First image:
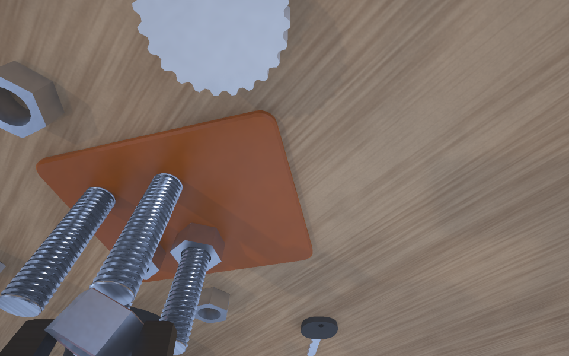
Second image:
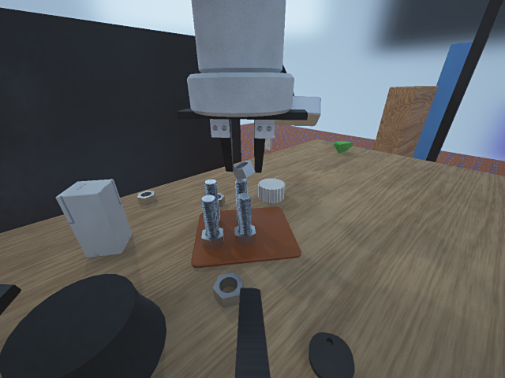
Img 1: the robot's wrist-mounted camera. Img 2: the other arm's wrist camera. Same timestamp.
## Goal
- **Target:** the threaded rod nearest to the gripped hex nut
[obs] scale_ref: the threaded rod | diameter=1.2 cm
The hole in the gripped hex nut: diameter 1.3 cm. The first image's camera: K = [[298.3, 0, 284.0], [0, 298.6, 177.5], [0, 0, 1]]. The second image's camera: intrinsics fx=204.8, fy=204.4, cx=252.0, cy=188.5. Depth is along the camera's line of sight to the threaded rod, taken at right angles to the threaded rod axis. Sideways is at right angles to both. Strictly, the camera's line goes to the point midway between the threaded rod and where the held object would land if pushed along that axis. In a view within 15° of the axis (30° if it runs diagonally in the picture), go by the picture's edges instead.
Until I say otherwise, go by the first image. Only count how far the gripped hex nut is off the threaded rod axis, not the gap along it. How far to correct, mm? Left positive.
3.4 mm

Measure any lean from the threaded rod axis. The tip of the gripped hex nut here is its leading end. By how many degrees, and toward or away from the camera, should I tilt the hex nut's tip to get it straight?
13.2 degrees, away from the camera.

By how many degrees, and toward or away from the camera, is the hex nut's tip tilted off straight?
13.2 degrees, toward the camera.

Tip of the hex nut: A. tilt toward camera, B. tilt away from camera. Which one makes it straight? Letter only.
B

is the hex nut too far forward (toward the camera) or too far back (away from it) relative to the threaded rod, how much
too far forward, 3.4 mm

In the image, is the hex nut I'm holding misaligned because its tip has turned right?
Yes

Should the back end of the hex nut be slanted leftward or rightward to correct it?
It should be slanted rightward.
